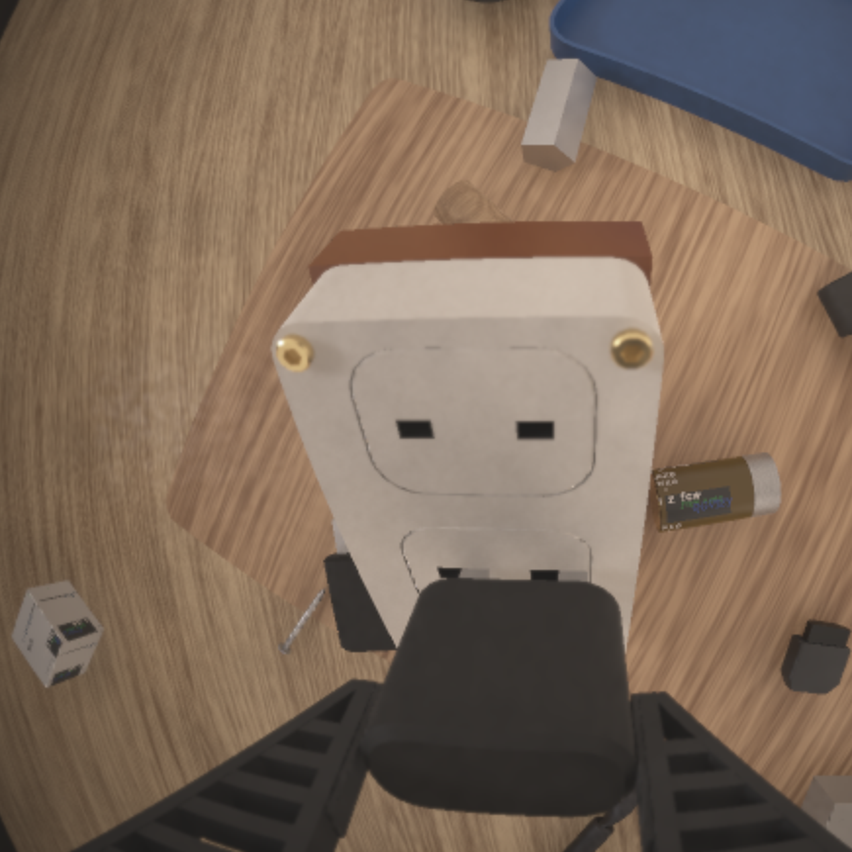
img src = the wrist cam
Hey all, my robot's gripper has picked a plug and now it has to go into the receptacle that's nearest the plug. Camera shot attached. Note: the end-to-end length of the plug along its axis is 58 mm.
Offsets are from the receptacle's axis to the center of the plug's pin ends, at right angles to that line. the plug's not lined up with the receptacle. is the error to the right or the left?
to the right
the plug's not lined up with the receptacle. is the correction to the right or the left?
to the left
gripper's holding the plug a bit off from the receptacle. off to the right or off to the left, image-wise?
to the right
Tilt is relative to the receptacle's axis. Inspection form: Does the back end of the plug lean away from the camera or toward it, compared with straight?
The back end leans 22° toward the camera.
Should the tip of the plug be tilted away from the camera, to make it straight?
No
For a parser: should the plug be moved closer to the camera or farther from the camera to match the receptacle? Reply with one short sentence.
It should be moved farther from the camera.
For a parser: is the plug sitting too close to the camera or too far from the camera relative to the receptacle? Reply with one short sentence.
It is too close to the camera.
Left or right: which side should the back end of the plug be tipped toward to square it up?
Right
